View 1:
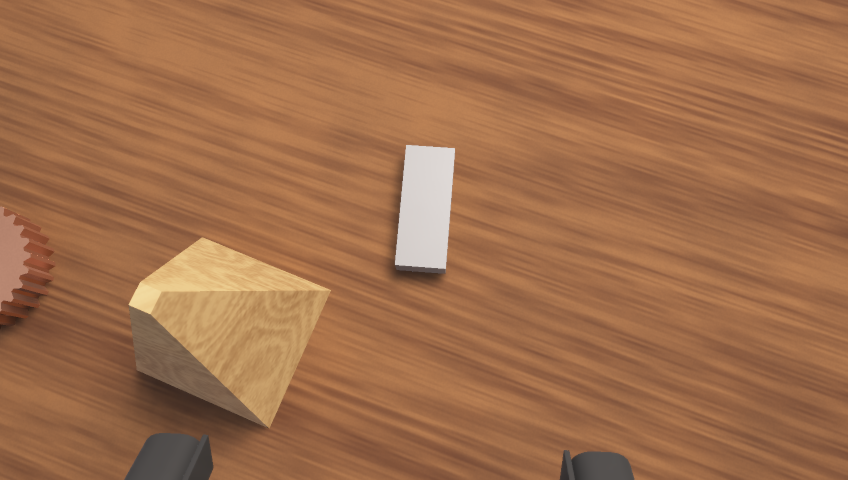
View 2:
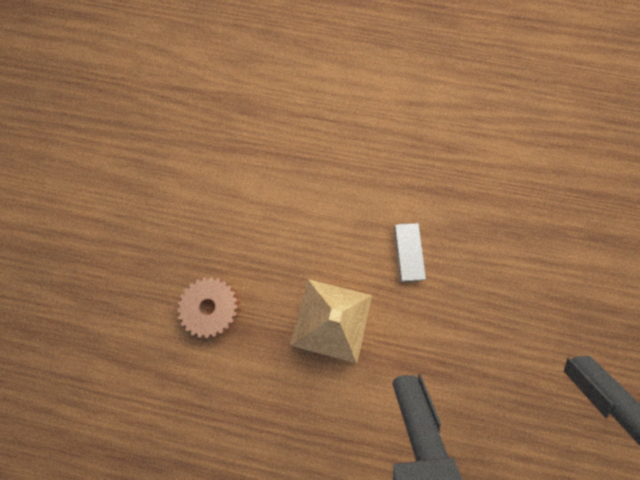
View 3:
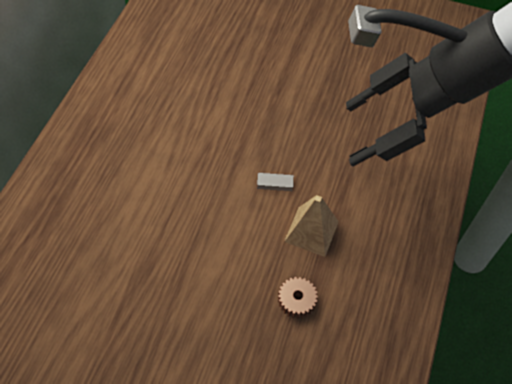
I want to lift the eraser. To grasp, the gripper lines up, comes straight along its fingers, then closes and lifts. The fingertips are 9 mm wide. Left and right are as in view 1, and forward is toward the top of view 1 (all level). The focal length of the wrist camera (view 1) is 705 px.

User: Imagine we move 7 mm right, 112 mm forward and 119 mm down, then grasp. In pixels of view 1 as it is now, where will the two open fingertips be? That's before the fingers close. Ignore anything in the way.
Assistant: [339, 149] and [519, 154]

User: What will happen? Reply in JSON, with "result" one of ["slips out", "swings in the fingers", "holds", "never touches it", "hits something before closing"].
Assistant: {"result": "holds"}
